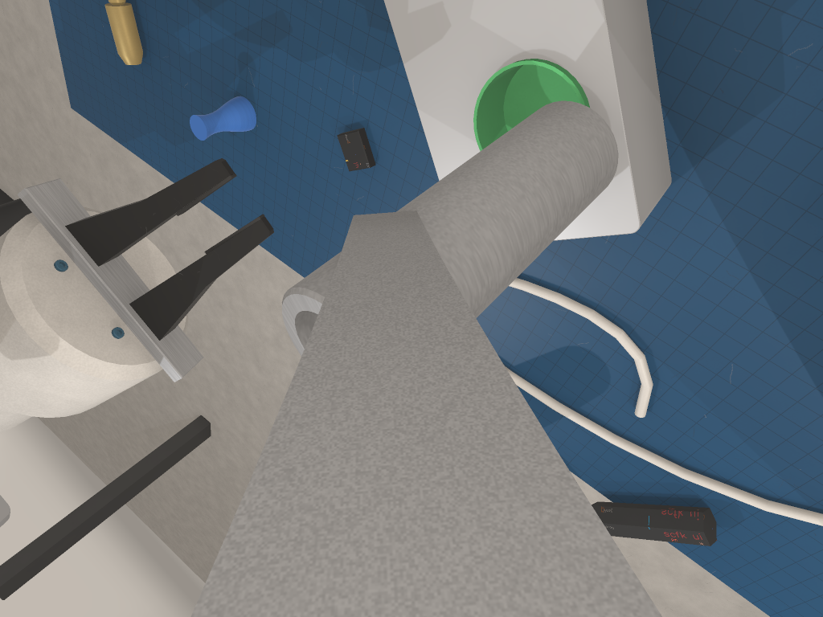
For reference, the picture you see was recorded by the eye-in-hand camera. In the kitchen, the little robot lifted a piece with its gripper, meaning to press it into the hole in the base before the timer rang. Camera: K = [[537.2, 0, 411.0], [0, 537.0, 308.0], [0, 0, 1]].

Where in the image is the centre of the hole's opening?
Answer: (527, 126)

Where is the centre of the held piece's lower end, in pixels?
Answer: (567, 153)

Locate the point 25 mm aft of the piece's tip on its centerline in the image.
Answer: (531, 183)

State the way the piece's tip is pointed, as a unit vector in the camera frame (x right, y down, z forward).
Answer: [0.63, -0.56, 0.53]

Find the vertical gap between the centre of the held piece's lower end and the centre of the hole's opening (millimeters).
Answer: 3.5 mm

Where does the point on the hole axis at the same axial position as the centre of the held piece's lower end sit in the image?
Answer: (523, 129)

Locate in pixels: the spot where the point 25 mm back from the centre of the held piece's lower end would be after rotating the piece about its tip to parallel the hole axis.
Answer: (539, 175)

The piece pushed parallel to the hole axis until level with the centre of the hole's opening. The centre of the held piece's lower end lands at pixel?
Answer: (571, 150)

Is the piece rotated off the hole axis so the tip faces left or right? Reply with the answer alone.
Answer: right

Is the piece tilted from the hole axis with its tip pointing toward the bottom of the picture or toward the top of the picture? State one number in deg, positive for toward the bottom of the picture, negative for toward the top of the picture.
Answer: -8.5

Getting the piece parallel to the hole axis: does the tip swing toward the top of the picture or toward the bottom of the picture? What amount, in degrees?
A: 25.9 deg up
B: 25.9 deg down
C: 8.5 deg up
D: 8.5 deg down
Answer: D

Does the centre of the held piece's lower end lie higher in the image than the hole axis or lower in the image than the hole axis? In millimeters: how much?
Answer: lower, 5.4 mm

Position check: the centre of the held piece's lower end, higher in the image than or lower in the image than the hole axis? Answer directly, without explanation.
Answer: lower
